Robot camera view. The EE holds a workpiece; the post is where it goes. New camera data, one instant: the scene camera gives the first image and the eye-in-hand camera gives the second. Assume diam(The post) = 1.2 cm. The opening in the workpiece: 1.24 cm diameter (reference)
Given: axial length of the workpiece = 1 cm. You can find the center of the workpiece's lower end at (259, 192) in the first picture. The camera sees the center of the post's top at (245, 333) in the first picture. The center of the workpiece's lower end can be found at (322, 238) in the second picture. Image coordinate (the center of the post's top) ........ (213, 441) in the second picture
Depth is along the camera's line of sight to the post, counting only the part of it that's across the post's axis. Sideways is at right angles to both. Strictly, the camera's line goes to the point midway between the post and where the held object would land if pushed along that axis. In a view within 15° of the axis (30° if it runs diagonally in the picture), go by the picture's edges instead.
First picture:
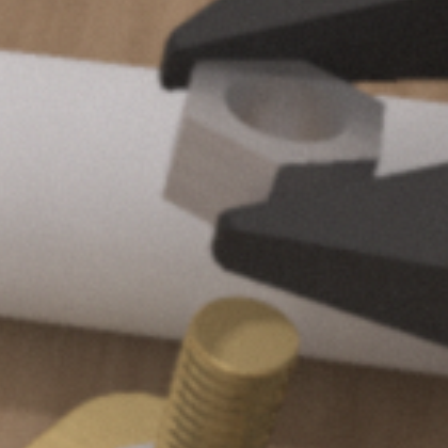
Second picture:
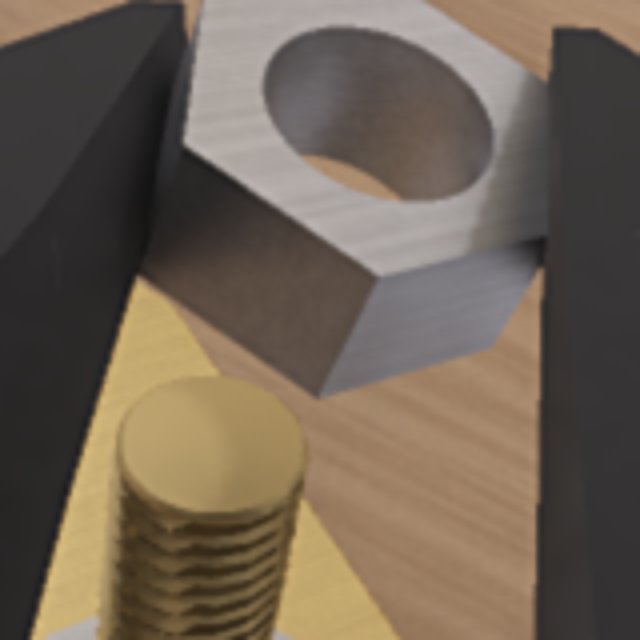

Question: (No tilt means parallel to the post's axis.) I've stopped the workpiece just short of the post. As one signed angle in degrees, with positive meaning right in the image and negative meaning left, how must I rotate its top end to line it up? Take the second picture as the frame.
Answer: -10°
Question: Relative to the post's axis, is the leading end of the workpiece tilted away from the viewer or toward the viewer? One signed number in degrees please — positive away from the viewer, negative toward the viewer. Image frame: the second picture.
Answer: +6
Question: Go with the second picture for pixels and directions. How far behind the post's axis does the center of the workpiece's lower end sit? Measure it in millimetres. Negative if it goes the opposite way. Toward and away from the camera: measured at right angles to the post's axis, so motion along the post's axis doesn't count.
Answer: +0.6
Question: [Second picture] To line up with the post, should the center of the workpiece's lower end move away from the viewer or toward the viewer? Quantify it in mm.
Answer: toward, 0.6 mm
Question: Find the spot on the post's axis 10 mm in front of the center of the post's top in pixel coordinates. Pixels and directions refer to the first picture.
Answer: (265, 267)
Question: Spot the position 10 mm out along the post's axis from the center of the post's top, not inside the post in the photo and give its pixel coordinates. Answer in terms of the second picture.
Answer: (230, 322)
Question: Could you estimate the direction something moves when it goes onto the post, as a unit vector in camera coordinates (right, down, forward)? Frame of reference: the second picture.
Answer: [-0.21, 0.79, 0.58]
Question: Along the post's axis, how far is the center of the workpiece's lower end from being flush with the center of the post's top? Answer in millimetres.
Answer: 16.7 mm
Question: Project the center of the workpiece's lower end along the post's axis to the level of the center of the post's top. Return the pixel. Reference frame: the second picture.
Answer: (285, 442)
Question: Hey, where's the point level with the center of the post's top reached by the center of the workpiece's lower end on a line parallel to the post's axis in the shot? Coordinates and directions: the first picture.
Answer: (226, 304)
